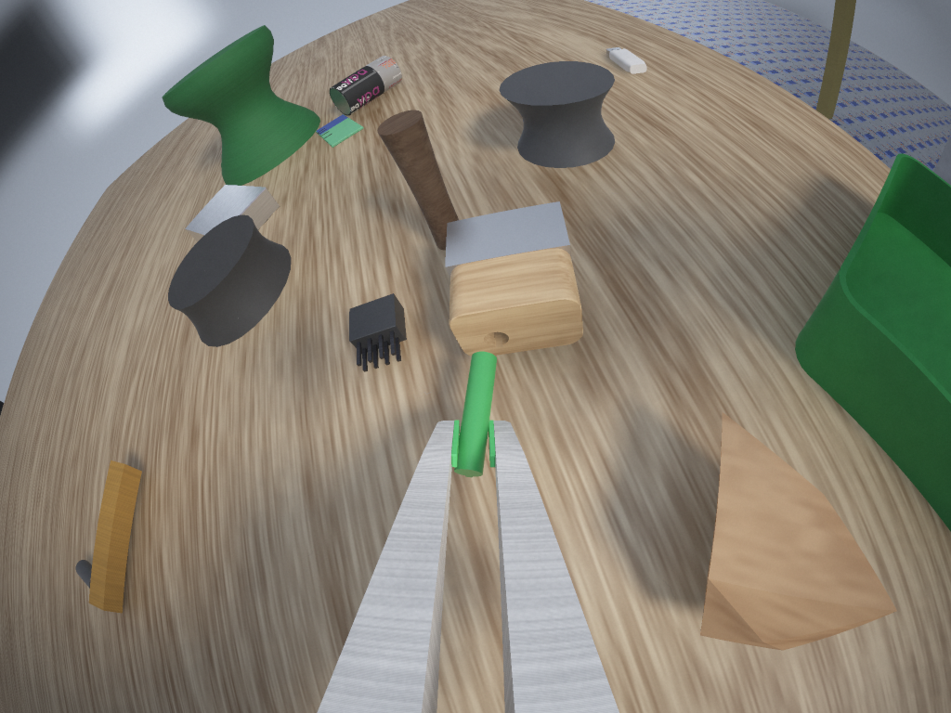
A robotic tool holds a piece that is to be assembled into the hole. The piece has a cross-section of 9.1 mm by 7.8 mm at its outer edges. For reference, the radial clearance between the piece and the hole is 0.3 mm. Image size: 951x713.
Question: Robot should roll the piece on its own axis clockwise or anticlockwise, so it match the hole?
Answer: anticlockwise
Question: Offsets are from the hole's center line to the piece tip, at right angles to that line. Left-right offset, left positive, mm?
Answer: 4.1 mm
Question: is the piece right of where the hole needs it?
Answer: no
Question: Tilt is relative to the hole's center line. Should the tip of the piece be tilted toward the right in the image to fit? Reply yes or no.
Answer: no
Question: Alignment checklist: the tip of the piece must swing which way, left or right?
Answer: left
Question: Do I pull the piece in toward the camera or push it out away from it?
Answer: Push it out away from the camera, 6.4 mm.
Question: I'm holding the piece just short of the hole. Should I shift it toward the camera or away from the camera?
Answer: I should shift it away from the camera.
